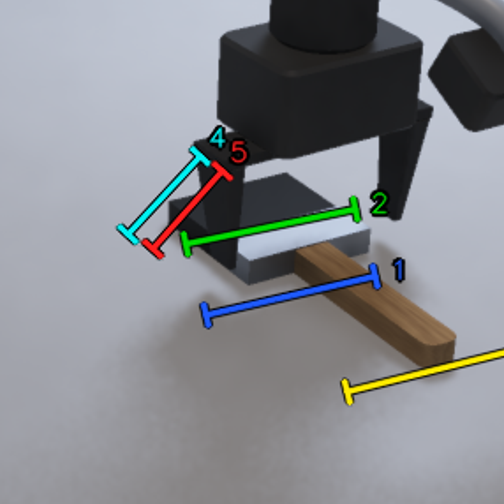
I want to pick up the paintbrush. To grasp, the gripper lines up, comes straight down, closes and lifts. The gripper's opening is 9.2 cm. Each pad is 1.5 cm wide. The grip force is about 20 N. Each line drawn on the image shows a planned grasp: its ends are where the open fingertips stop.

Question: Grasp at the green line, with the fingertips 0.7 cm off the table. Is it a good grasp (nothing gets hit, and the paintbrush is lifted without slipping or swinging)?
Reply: Yes.
